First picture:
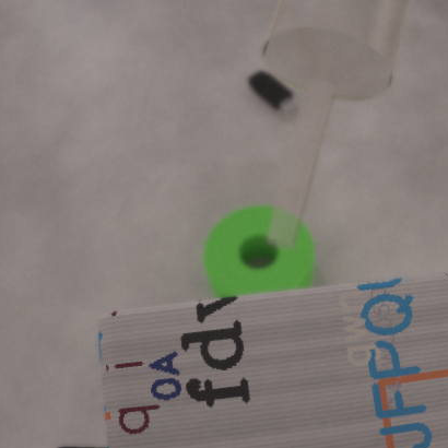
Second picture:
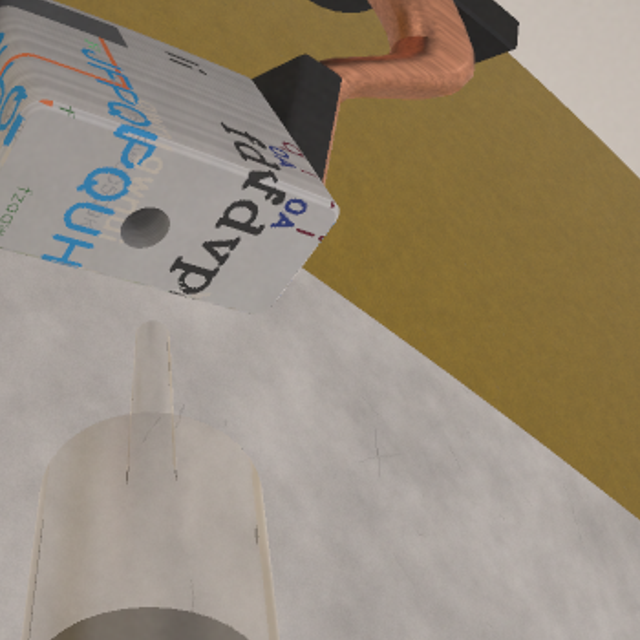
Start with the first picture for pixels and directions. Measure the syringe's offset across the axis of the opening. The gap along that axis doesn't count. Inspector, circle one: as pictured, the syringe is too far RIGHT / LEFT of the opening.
Left
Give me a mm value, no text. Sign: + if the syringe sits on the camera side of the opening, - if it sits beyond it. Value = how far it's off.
-5.2
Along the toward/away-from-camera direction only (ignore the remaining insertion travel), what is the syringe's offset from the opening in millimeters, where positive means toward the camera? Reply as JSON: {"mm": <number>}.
{"mm": -5.2}
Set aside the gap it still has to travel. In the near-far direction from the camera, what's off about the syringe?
It's too far from the camera.
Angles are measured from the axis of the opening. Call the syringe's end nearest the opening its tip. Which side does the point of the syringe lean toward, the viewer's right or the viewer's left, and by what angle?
The viewer's left, 20°
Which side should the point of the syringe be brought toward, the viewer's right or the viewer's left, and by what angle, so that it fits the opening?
The viewer's right, 20°
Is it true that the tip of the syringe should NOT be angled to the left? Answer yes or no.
yes
